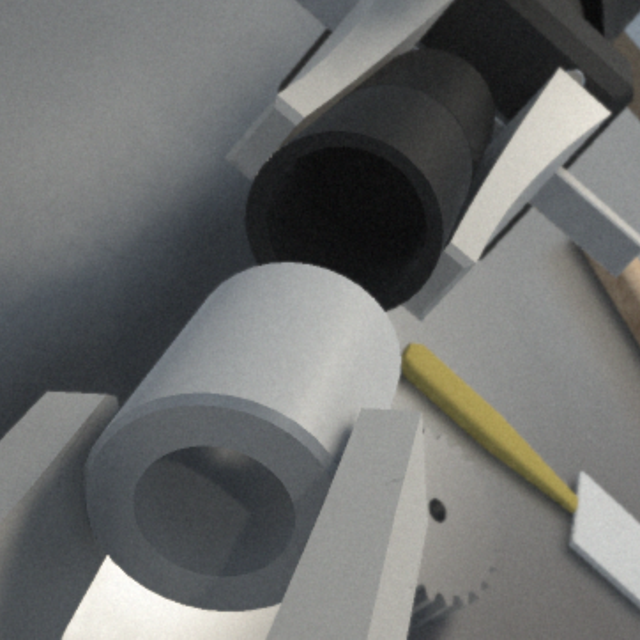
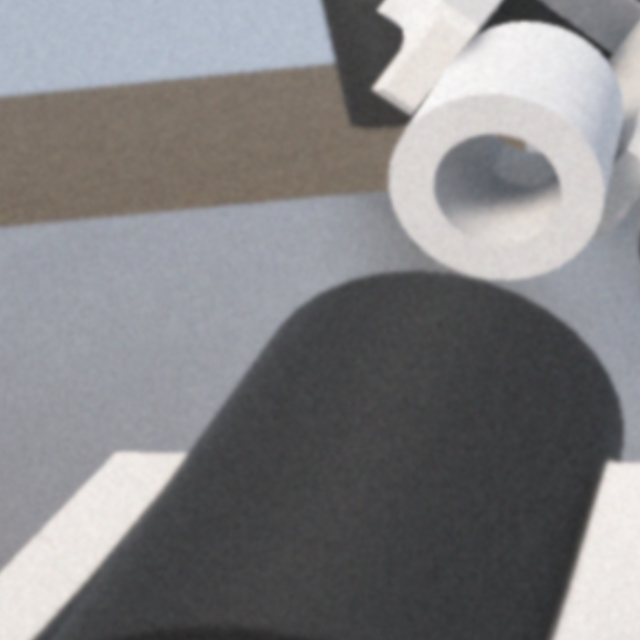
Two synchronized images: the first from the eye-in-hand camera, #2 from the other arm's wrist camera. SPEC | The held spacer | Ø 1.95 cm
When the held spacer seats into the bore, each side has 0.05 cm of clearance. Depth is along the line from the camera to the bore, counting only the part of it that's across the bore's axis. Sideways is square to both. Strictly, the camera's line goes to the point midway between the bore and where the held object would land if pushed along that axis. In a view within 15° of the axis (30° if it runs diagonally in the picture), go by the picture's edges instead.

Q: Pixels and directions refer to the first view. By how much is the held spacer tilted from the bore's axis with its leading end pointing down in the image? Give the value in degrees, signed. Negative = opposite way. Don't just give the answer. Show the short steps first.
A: Leading end at (296, 356)
10 mm back along its center line: (260, 426)
If it were straight, that would be at (256, 419)
The difference has a component of 7.2 px down in the image
At about 10.81 px/mm, that's 7.2 / 10.81 = 0.7 mm
Its rear end leans asin(0.7 / 10) = 4° that way, so its leading end points up in the image
Answer: -4

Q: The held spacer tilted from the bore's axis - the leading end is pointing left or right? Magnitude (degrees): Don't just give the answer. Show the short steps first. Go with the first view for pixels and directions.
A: Leading end at (296, 356)
10 mm back along its center line: (260, 426)
If it were straight, that would be at (256, 419)
The difference has a component of 3.1 px right
At about 12.04 px/mm, that's 3.1 / 12.04 = 0.3 mm
Its rear end leans asin(0.3 / 10) = 2° that way, so its leading end points left
Answer: left, 2 deg

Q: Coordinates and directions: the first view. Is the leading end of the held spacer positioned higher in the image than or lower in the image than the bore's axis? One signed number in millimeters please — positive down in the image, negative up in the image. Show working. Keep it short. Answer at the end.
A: Leading end at (296, 356), bore at (344, 227)
Gap along the axis ≈ 29.0 mm
Pushed straight in, it lands at (374, 236)
Its miss has a component of 9.2 px down in the image
Scale that way ≈ 7.48 px/mm
Offset = 9.2 / 7.48 = 1.2 mm
Answer: 1.2
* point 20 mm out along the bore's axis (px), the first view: (289, 299)
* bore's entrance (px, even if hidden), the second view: (442, 422)
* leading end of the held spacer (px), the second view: (497, 190)
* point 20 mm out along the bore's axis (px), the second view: (514, 259)
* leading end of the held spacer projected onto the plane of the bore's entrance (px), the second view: (386, 404)
